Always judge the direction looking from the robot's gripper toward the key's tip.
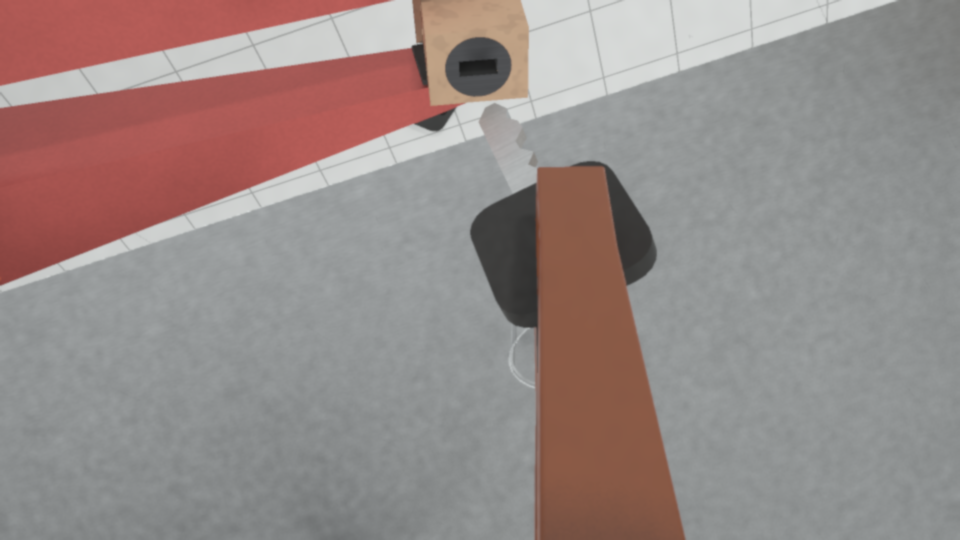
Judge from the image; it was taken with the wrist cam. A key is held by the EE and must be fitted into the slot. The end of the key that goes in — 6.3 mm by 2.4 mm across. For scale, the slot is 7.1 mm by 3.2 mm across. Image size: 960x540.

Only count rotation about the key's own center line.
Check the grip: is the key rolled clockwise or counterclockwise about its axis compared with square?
counterclockwise
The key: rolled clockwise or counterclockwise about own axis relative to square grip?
counterclockwise
